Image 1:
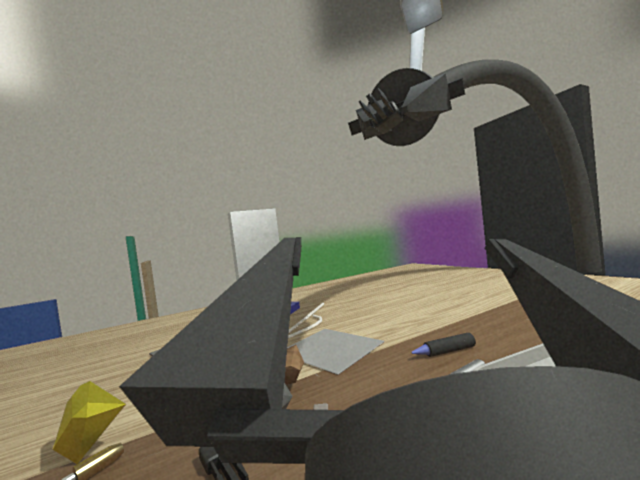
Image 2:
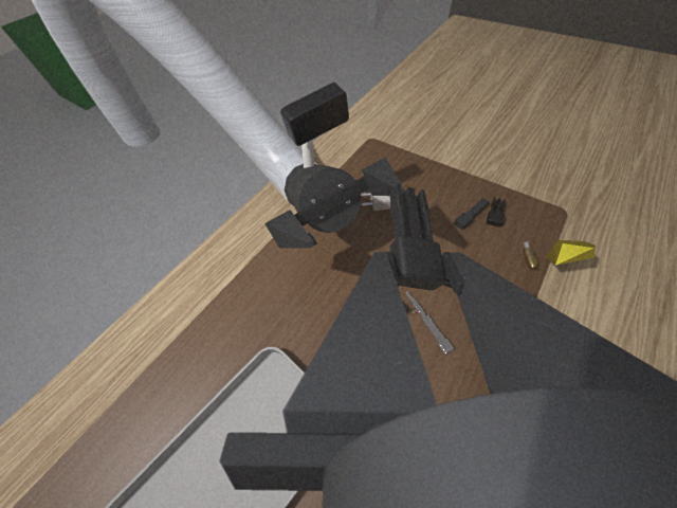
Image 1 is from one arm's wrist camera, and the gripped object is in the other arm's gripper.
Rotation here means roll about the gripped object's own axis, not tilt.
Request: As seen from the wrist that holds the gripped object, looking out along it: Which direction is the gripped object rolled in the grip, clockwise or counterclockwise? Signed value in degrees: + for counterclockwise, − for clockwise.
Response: -18
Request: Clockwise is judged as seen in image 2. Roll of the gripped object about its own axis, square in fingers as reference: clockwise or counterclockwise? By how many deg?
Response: Clockwise, 18°
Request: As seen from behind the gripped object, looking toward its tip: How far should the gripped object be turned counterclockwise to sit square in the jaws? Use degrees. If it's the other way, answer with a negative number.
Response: +18
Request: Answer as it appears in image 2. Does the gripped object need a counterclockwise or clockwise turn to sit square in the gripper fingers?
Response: Counterclockwise
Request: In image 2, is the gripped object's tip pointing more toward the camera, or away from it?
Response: Away
